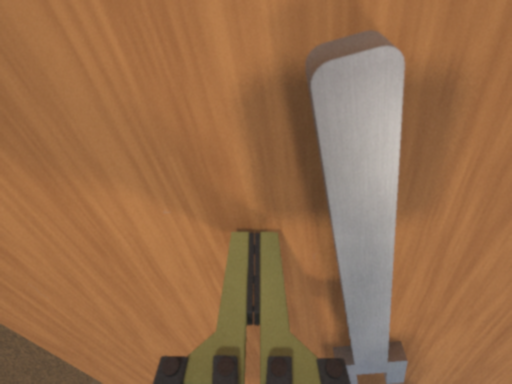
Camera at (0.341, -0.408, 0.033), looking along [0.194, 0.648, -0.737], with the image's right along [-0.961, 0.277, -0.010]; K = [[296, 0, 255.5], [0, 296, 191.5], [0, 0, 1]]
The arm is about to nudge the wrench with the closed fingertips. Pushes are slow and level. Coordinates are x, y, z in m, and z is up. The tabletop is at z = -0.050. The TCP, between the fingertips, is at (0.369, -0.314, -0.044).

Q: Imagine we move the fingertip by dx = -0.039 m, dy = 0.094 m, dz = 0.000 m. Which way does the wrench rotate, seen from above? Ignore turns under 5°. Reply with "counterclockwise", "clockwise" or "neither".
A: neither

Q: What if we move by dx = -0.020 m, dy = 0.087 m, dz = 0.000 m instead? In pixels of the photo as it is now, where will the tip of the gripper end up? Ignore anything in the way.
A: (328, 323)

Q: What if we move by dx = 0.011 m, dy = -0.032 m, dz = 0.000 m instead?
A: (198, 190)
